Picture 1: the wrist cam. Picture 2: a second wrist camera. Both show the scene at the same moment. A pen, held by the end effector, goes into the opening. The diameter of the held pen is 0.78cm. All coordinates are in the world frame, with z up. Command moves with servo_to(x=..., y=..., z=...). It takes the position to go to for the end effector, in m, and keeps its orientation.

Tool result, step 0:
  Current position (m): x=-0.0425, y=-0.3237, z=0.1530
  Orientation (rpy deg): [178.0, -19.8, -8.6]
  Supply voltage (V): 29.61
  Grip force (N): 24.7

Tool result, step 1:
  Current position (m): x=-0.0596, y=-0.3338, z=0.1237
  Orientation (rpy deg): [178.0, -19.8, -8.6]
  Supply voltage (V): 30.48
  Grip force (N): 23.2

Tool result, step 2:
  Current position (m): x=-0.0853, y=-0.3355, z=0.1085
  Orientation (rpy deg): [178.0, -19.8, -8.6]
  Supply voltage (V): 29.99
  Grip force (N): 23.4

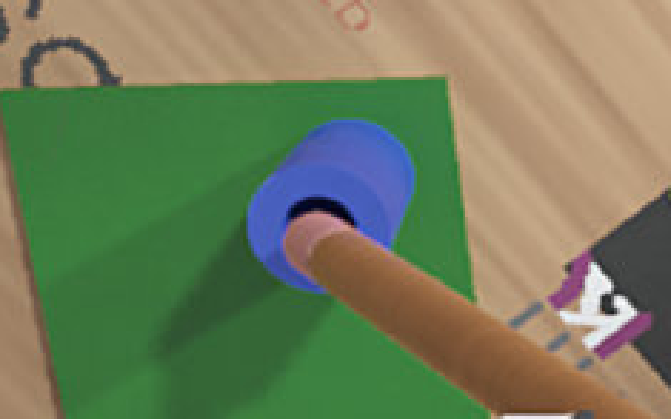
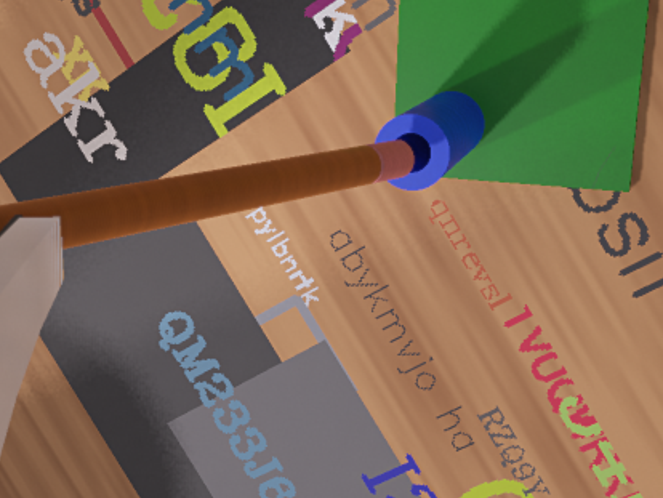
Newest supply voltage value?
29.99 V
